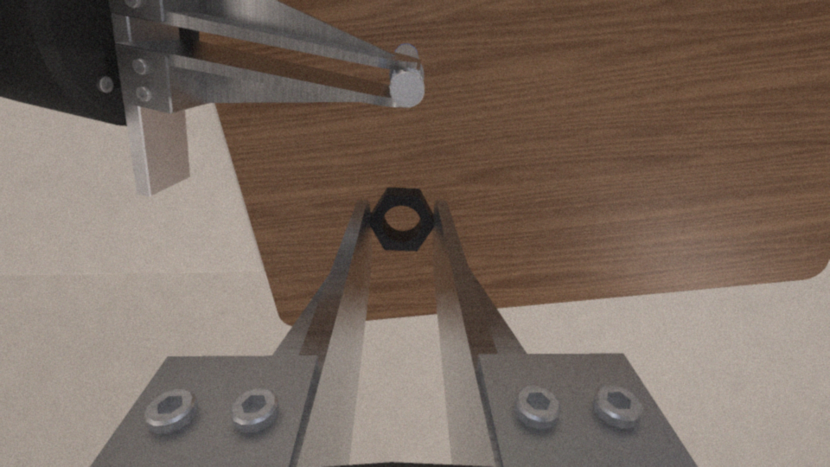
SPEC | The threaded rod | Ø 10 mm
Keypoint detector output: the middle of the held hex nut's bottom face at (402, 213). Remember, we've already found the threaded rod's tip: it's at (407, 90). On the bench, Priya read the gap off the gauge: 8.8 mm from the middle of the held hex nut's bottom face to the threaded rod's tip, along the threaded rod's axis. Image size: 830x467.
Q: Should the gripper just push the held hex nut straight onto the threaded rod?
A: Not yet. Swing the held hex nut's back end 5° away from the camera, pivoting on its leading end. Move the held hex nut 1 mm right and 33 mm toward the camera. Then push it straight on.
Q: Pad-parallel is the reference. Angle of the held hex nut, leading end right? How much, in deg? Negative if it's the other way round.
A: +2
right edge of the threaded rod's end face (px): (424, 90)
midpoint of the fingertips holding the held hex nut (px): (402, 225)
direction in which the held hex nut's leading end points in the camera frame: [0.01, -0.38, 0.93]
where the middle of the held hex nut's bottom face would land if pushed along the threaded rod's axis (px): (402, 202)
